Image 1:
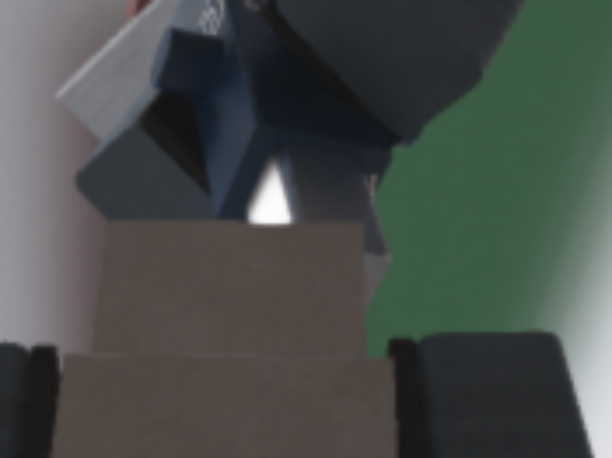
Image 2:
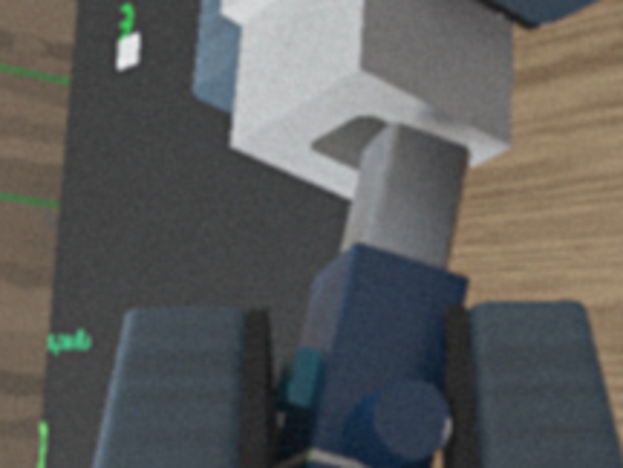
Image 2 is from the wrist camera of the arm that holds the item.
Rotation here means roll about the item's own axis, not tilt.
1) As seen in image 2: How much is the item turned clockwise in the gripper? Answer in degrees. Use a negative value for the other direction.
20
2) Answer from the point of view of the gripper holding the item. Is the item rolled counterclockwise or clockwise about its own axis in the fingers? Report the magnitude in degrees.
Clockwise, 20 degrees
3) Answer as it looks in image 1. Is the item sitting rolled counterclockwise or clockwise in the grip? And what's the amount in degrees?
Counterclockwise, 20 degrees
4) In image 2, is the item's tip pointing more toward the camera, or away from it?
Away
